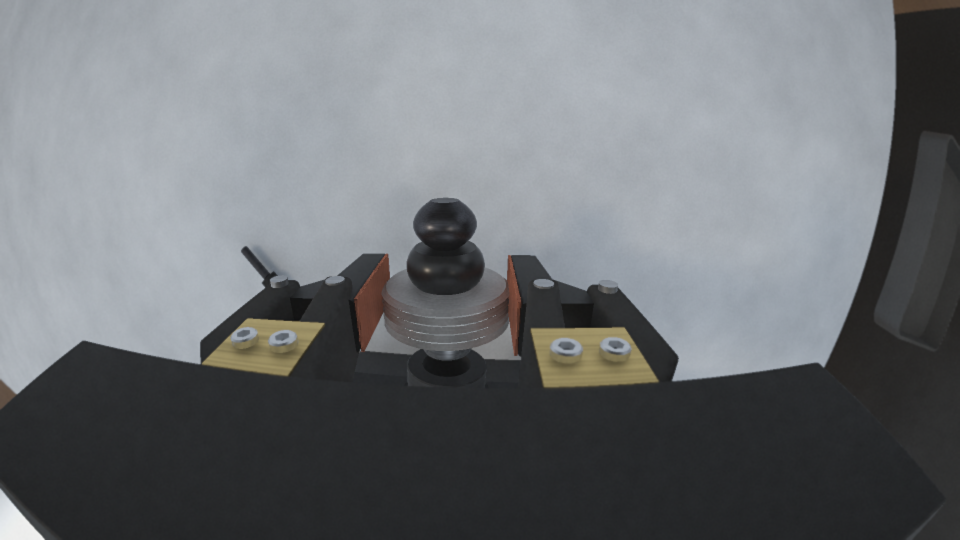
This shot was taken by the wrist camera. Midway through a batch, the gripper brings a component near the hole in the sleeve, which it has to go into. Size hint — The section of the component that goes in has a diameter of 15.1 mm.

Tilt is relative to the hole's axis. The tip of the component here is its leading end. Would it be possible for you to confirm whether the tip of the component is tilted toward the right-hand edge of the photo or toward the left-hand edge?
It is tilted toward the right-hand edge.
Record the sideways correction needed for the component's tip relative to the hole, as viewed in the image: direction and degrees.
Left, 2°
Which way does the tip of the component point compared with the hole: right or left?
Right
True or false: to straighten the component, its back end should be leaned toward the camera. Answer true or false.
false
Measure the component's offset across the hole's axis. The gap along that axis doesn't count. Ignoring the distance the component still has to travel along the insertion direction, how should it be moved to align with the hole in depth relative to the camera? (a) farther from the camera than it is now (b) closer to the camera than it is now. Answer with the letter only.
a
